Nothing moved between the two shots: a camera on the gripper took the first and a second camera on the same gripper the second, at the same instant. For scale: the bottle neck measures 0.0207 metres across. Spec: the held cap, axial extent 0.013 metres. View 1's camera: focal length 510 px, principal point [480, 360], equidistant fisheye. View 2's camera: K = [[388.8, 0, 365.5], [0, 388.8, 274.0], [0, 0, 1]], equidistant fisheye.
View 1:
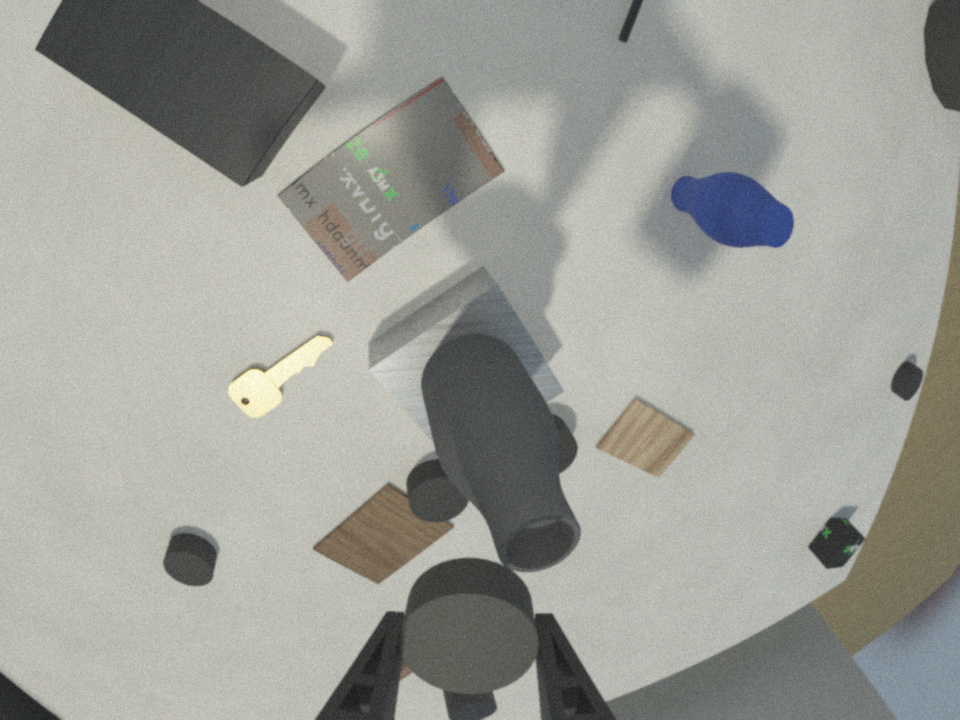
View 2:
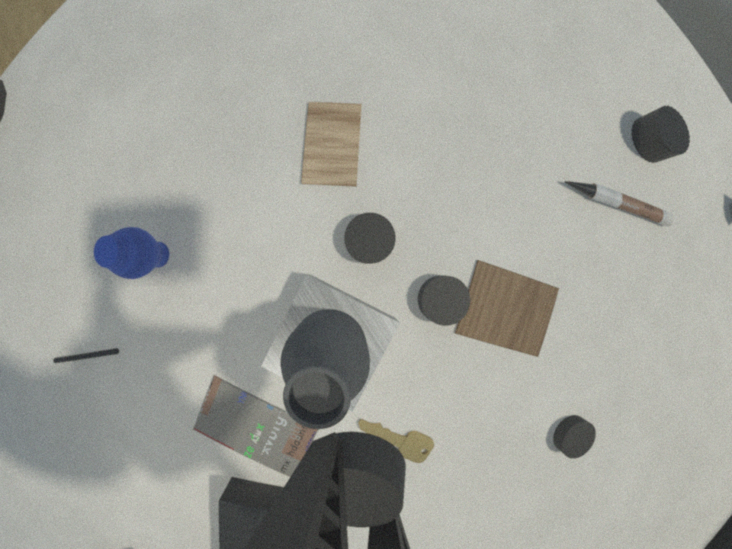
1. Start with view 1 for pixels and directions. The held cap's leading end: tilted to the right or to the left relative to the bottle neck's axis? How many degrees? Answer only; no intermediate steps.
right, 7 degrees
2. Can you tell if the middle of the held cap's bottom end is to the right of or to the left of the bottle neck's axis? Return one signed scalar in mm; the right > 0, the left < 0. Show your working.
Leading end at [469, 608], bottle neck at [540, 545]
Gap along the axis ≈ 12.6 mm
Pushed straight on, it lands at [459, 565]
Its miss has a component of 84.1 px to the left
Scale that way ≈ 4.3 px/mm
Offset = 84.1 / 4.3 = 19.6 mm
So: -19.6
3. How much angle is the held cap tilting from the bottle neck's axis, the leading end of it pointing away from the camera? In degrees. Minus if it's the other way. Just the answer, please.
21
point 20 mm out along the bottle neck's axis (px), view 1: [568, 611]
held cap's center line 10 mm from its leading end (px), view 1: [468, 637]
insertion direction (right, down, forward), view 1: [-0.21, -0.45, 0.87]
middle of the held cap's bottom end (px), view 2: [358, 463]
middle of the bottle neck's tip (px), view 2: [316, 399]
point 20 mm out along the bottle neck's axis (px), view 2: [310, 425]
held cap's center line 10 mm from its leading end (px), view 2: [352, 491]
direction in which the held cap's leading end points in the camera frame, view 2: [0.12, -0.35, 0.93]
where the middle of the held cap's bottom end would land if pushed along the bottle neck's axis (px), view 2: [357, 444]
